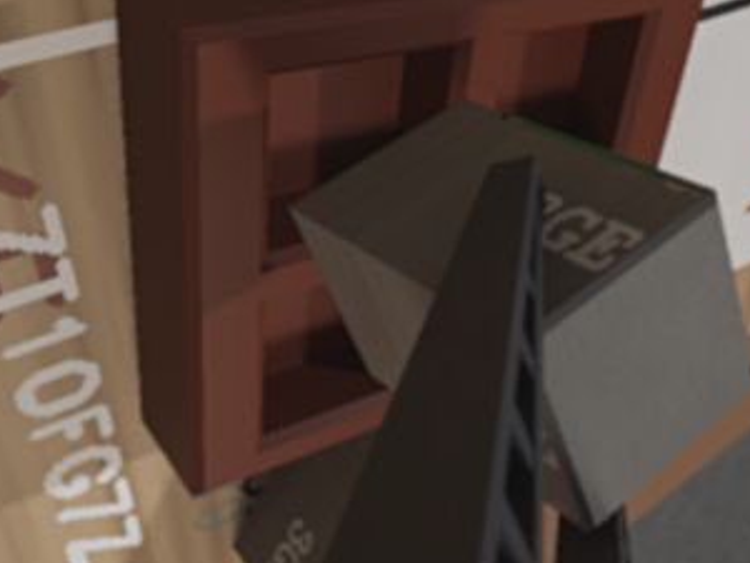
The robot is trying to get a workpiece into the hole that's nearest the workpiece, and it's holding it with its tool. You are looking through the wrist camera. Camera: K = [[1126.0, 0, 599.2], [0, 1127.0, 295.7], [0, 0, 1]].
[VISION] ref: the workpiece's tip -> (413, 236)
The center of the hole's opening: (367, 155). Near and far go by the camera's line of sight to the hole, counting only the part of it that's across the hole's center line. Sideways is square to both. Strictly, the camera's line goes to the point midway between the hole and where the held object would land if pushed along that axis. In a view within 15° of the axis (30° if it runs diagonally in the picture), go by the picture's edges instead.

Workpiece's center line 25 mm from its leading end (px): (519, 293)
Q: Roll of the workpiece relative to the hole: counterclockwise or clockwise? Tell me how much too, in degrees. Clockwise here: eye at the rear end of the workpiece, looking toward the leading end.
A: 19° counterclockwise
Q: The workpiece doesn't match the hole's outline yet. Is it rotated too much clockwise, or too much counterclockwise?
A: It's rotated too much counterclockwise.
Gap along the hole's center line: 20.7 mm
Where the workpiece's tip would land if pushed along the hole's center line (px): (339, 162)
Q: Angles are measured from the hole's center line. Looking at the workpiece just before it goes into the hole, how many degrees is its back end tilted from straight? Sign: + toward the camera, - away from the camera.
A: +13°
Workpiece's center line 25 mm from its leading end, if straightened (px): (517, 340)
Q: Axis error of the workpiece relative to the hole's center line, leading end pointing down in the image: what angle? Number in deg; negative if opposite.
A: 10
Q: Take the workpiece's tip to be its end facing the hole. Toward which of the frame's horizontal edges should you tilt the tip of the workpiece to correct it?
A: Toward the top edge
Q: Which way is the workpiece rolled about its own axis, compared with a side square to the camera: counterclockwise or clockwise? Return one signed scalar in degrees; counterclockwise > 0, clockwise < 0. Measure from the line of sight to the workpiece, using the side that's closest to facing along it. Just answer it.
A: -33
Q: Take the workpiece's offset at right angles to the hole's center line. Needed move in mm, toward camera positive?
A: -3.0 mm
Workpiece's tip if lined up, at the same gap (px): (441, 227)
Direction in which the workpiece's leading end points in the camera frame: [-0.65, -0.33, 0.69]
